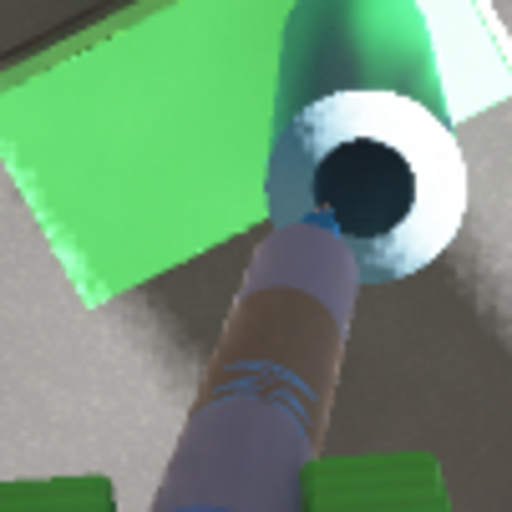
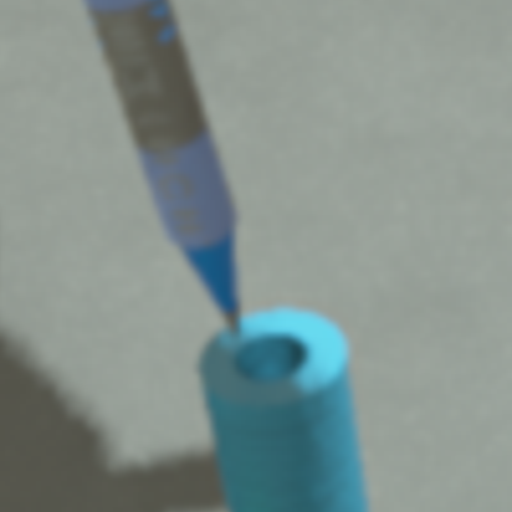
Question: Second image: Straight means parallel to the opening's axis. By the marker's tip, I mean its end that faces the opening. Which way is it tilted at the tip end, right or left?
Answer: right
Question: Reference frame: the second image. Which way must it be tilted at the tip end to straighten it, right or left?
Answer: left
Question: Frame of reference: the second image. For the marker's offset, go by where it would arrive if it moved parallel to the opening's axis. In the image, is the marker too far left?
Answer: Yes
